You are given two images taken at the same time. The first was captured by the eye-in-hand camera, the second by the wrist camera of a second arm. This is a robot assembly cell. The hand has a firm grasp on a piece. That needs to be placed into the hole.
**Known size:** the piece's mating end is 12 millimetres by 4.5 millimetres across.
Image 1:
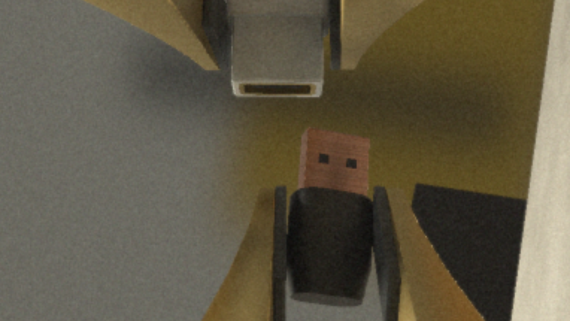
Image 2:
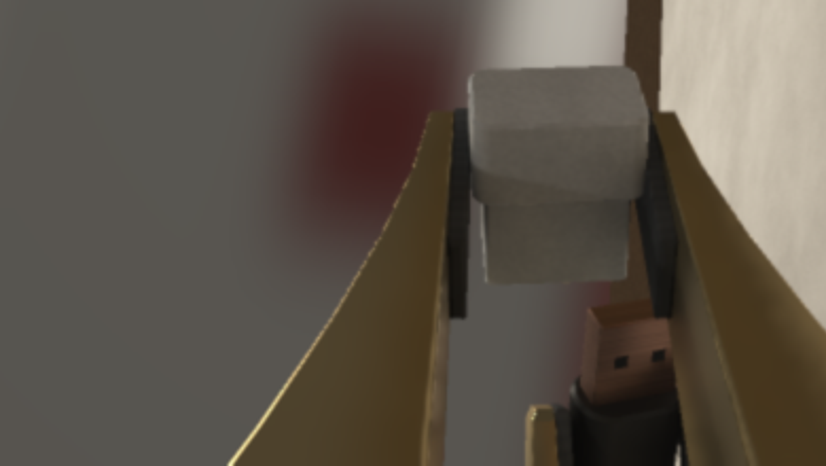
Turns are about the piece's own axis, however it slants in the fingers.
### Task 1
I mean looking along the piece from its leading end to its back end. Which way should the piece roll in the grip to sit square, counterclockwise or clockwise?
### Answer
Clockwise

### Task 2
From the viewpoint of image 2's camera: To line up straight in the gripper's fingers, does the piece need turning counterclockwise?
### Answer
No

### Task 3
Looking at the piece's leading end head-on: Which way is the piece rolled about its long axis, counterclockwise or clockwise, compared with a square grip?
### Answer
Counterclockwise
